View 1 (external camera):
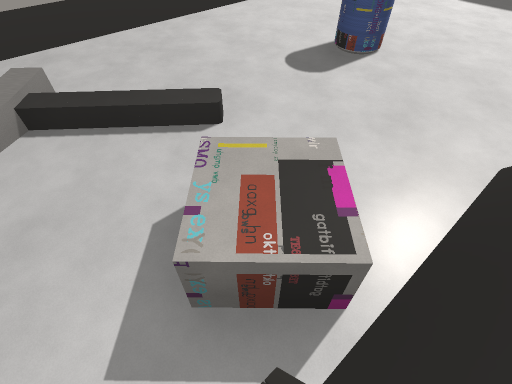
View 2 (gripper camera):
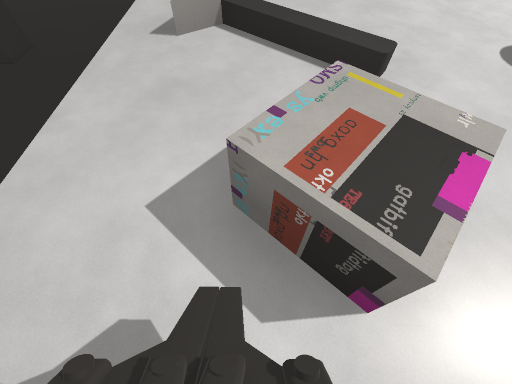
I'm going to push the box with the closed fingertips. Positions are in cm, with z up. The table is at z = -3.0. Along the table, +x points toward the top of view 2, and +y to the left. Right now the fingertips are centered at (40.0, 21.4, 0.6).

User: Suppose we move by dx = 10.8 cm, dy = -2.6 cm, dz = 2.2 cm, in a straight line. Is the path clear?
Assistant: No

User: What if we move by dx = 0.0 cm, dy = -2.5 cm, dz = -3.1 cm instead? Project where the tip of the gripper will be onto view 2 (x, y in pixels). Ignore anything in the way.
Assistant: (285, 331)

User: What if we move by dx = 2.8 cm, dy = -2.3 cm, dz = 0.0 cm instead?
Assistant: (284, 240)

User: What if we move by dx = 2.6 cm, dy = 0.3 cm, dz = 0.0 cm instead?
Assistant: (218, 244)

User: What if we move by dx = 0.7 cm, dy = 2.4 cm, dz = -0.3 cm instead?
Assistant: (154, 298)
